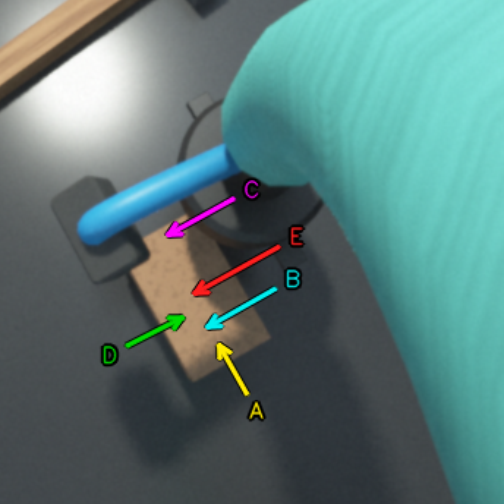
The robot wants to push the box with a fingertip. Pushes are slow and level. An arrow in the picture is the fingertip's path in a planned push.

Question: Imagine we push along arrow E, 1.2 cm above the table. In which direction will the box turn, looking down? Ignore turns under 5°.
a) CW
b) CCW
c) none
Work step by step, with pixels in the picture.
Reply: The push goes from (278, 247) to (195, 293).
In the picture, it goes mostly left.
The center of mass is at (192, 296).
The push's line passes through the center of mass.
Pushing left, through the center of mass, slides it with almost no turn.
Answer: c
